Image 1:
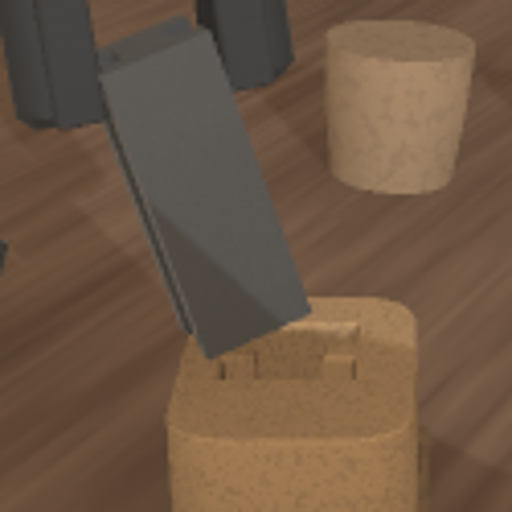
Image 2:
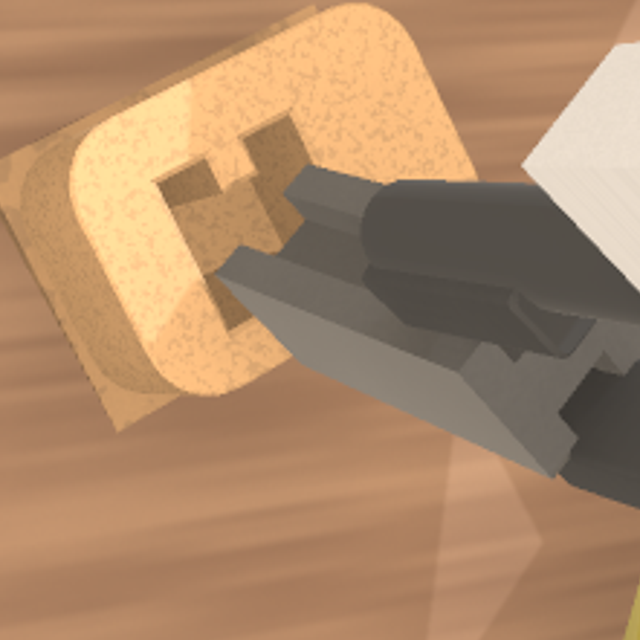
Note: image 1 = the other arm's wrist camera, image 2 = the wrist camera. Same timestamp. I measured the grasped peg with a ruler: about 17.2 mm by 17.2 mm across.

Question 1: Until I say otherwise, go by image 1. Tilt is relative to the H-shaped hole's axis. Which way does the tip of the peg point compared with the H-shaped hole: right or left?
Right

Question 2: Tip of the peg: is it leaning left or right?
Right.

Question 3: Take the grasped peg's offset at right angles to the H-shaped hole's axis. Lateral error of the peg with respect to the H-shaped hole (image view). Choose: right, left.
Left

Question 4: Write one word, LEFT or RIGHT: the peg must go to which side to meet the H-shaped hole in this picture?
RIGHT

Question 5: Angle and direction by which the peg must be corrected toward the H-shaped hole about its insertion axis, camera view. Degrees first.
22° clockwise

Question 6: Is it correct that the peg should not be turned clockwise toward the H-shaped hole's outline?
No

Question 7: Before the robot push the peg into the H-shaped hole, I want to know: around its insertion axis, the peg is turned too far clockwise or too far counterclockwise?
Too far counterclockwise
